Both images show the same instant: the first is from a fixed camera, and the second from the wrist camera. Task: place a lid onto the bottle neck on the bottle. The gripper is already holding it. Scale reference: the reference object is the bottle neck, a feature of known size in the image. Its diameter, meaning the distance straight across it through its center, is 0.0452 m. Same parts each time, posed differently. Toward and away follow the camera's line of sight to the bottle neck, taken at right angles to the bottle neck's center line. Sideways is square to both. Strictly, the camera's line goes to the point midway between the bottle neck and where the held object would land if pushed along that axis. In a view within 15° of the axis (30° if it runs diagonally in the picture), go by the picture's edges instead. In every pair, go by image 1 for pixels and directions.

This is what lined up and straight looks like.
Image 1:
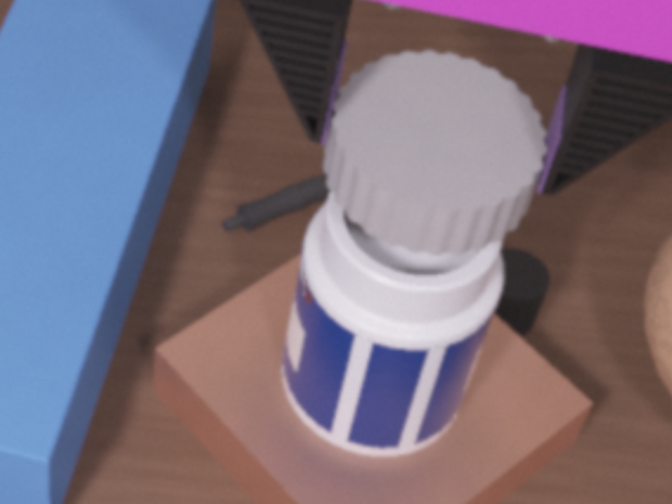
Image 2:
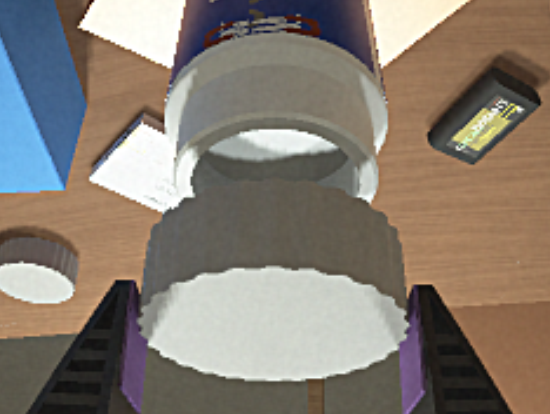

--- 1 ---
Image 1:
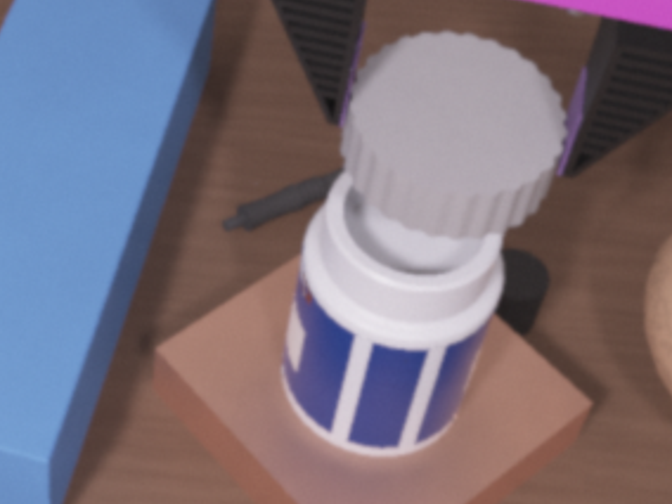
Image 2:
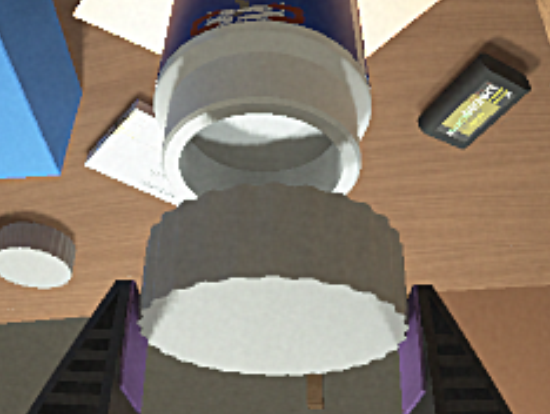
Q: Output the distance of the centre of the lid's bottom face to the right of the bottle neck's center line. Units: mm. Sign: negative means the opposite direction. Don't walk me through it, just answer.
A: 3.2
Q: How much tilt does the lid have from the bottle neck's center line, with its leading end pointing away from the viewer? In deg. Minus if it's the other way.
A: 2.0

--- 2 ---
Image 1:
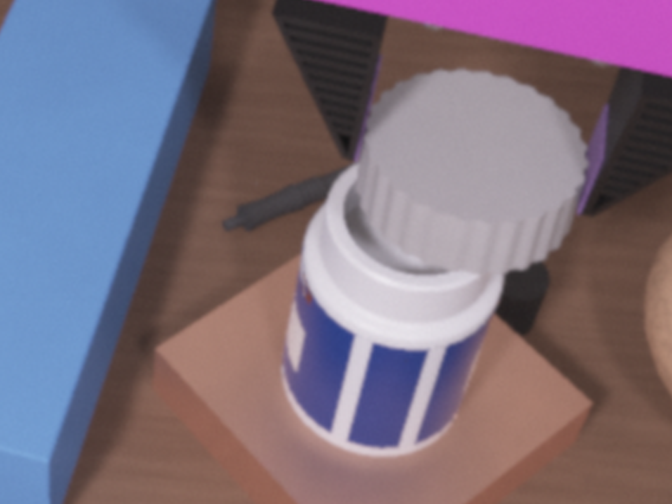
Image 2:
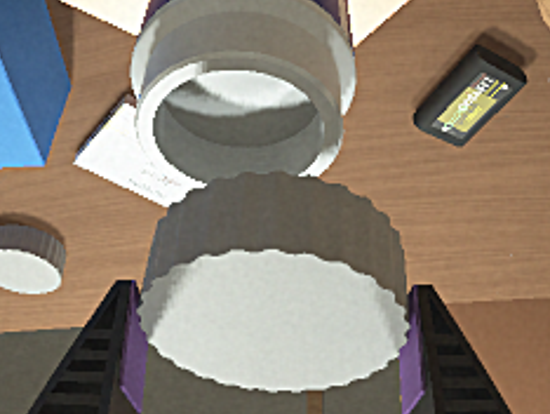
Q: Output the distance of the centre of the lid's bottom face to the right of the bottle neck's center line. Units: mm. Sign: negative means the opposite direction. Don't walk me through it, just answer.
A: 9.8
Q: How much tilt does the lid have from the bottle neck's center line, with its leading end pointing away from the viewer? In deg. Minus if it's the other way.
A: -4.4
